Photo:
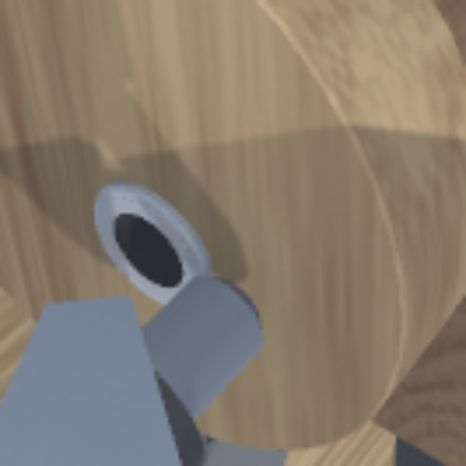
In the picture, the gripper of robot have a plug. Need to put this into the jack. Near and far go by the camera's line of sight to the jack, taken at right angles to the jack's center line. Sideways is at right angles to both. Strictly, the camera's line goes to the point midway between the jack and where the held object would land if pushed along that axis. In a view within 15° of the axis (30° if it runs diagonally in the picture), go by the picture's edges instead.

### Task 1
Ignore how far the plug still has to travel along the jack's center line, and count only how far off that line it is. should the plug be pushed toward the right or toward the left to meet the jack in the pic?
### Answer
toward the left
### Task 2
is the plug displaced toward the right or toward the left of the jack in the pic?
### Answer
toward the right
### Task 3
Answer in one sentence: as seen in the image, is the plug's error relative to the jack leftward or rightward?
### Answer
Its error is rightward.
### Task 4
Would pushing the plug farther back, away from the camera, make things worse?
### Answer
No
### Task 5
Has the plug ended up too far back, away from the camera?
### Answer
No
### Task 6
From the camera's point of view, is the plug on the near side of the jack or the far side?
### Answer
The near side.
